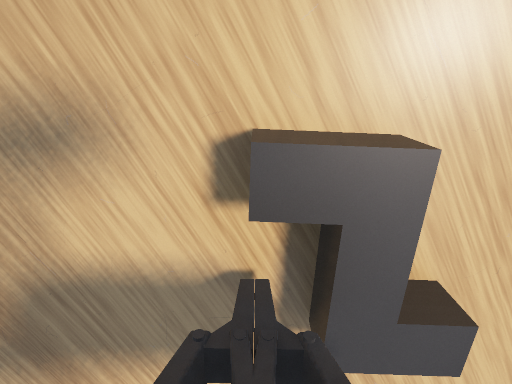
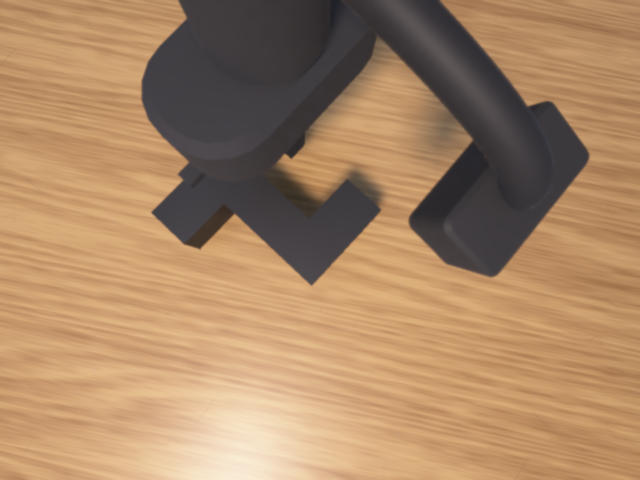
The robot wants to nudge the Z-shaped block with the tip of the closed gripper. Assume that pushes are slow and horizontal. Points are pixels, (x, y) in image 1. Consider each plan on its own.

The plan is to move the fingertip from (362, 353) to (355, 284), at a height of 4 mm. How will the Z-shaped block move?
It slides along with almost no turn.

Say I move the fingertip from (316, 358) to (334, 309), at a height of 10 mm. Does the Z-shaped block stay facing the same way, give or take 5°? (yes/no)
yes

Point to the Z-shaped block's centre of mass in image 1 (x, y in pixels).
(359, 256)

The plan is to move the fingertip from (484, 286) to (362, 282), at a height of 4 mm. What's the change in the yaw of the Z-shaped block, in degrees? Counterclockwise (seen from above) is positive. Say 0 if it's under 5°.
-28

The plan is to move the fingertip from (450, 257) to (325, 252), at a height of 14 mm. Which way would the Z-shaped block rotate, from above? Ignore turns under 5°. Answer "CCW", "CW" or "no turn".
no turn

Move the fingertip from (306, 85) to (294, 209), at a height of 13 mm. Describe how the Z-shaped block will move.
It slides, and turns counterclockwise by about 15° (seen from above).

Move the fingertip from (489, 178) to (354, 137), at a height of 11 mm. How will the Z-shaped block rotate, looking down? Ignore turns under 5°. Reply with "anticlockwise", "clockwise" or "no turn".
anticlockwise

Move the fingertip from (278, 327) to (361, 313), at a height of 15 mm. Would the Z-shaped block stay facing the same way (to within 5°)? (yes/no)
no

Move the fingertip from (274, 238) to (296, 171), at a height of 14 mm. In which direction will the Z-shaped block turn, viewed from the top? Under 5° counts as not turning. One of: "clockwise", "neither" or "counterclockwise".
clockwise

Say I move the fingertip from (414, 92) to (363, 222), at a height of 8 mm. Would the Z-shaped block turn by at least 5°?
No.
